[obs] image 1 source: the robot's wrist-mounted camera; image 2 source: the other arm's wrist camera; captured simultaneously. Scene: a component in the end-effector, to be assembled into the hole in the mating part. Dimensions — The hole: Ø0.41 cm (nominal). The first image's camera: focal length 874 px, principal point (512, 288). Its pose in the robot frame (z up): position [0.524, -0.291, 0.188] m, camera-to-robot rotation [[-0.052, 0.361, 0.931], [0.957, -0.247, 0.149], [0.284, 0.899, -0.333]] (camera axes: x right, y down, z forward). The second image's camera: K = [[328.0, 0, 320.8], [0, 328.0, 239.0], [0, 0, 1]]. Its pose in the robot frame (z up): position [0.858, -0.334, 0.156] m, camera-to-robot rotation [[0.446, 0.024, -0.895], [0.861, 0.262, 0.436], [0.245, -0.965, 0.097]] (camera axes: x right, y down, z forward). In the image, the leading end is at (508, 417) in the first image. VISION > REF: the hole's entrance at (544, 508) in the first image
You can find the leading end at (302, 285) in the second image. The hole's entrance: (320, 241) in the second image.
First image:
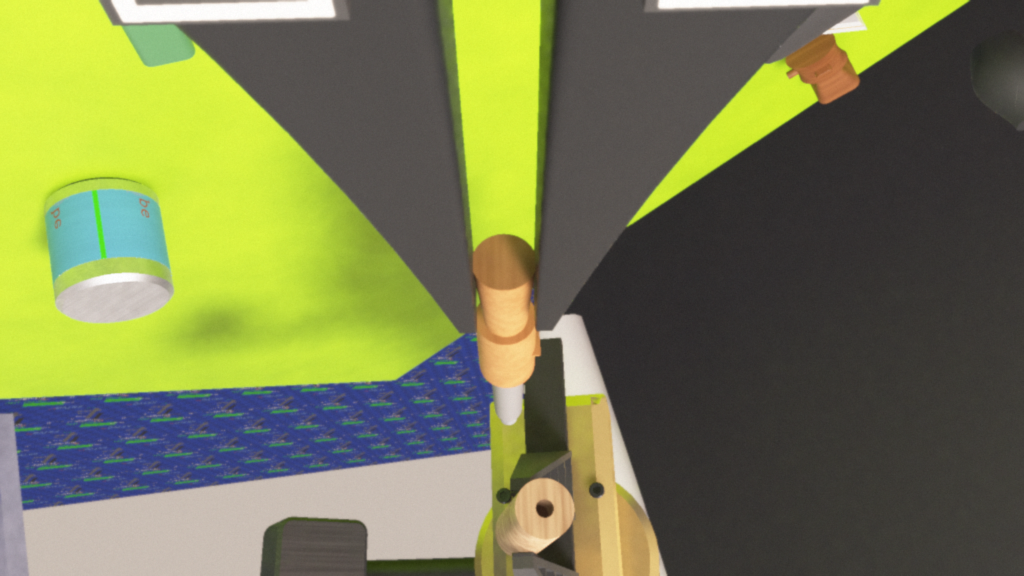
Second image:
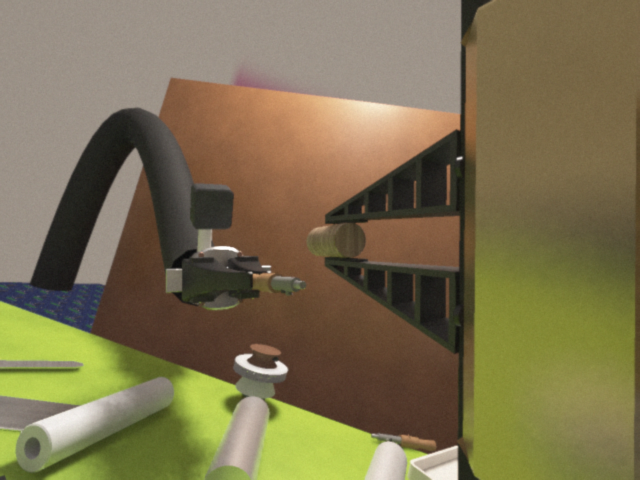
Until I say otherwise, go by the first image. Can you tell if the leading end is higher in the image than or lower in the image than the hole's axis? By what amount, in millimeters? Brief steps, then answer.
Leading end at (508, 417), hole at (544, 508)
Gap along the axis ≈ 2.3 mm
Pushed straight in, it lands at (507, 420)
Its miss has a component of 87.0 px toward the top of the picture
Scale that way ≈ 4.41 px/mm
Offset = 87.0 / 4.41 = 19.7 mm
Answer: Higher, 19.7 mm
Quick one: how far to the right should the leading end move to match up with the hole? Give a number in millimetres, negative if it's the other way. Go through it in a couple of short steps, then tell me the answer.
Leading end at (508, 417), hole at (544, 508)
Gap along the axis ≈ 2.3 mm
Pushed straight in, it lands at (507, 420)
Its miss has a component of 37.2 px to the left
Scale that way ≈ 4.38 px/mm
Offset = 37.2 / 4.38 = 8.5 mm
Answer: 8.5
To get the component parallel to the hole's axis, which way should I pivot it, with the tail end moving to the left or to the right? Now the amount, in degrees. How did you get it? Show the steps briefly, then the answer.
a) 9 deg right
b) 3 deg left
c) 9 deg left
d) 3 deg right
Leading end at (508, 417)
50 mm back along its center line: (505, 323)
If it were straight, that would be at (551, 339)
The difference has a component of 44.7 px to the left
At about 5.61 px/mm, that's 44.7 / 5.61 = 8.0 mm
Its tail end leans asin(8.0 / 50) = 9° that way, so its leading end points to the right
Answer: a
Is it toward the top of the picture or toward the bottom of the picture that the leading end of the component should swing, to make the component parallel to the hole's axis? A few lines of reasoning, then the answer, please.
Leading end at (508, 417)
50 mm back along its center line: (505, 323)
If it were straight, that would be at (551, 339)
The difference has a component of 15.1 px toward the top of the picture
At about 5.29 px/mm, that's 15.1 / 5.29 = 2.9 mm
Its tail end leans asin(2.9 / 50) = 3° that way, so its leading end points toward the bottom of the picture
Answer: Up
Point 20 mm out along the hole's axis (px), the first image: (563, 490)
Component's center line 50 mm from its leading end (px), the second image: (265, 282)
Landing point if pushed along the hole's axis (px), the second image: (304, 285)
